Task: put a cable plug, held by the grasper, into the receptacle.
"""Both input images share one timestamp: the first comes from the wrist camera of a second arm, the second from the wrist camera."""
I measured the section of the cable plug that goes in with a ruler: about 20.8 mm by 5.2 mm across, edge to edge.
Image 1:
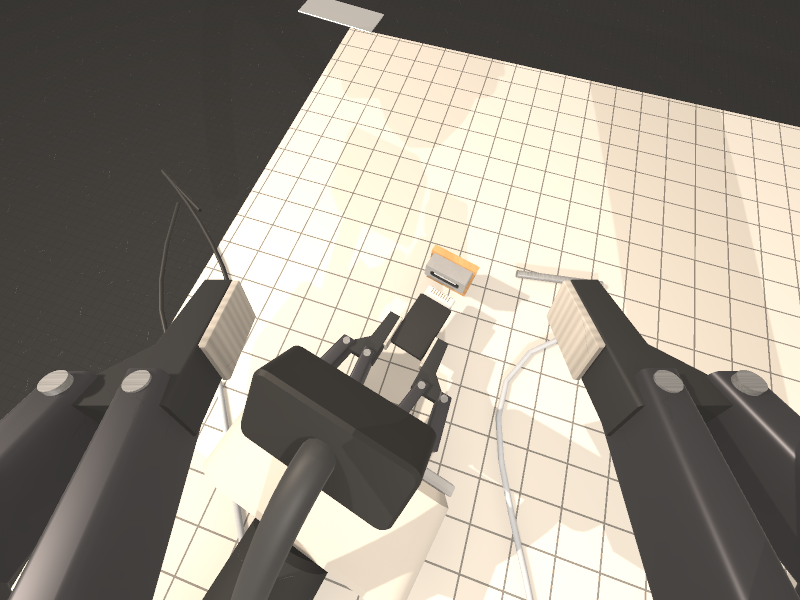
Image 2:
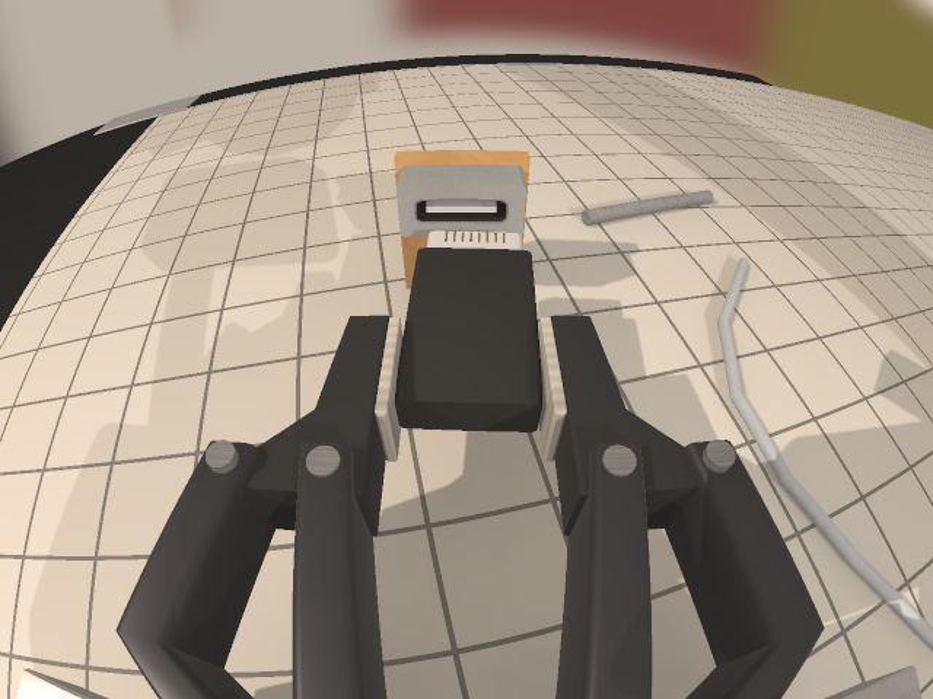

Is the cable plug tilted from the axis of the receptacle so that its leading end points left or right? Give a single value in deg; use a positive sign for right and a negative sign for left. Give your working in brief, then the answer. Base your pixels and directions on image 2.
Leading end at (475, 240)
30 mm back along its center line: (471, 342)
If it were straight, that would be at (476, 334)
The difference has a component of 4.9 px left
At about 5.58 px/mm, that's 4.9 / 5.58 = 0.9 mm
Its back end leans asin(0.9 / 30) = 2° that way, so its leading end points right
Answer: 2

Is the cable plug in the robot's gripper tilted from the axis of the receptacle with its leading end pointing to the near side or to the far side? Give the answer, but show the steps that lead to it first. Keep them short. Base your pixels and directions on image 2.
Leading end at (475, 240)
30 mm back along its center line: (471, 342)
If it were straight, that would be at (476, 334)
The difference has a component of 8.0 px to the far side
At about 3.92 px/mm, that's 8.0 / 3.92 = 2.0 mm
Its back end leans asin(2.0 / 30) = 4° that way, so its leading end points to the near side
Answer: Near side

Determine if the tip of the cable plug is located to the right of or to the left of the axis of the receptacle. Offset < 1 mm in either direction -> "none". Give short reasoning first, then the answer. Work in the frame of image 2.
Leading end at (475, 240), receptacle at (461, 211)
Gap along the axis ≈ 8.7 mm
Pushed straight in, it lands at (475, 220)
Its miss has a component of 13.8 px right
Scale that way ≈ 4.23 px/mm
Offset = 13.8 / 4.23 = 3.3 mm
Answer: Right

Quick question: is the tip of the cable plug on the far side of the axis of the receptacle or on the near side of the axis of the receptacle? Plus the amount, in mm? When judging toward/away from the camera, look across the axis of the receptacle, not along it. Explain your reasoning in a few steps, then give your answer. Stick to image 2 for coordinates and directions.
Image 2: leading end at (475, 240), receptacle at (461, 211)
Image 1: leading end at (441, 293), receptacle at (444, 279)
Let g be the gap along the axis, d the offset away from image 2's camera, and s the offset to the right in image 2
s ≈ 3.3 mm
In image 2 it looks 6.5 mm out along the axis: 0.51 g + 0.86 d - 0.02 s = 6.5
In image 1 it looks 8.8 mm out along the axis: 0.9 g + 0.43 d - 0.04 s = 8.8
Solving: g = 8.8 mm, d = 2.4 mm
Answer: Far side, 2.4 mm
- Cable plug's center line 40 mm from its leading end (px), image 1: (410, 342)
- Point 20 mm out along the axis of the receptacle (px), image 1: (429, 303)
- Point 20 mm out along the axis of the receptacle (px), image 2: (459, 260)
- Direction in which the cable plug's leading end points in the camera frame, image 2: [0.04, -0.77, 0.64]
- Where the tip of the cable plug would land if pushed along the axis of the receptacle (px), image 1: (447, 283)

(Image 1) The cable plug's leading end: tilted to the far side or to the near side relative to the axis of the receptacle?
Near side
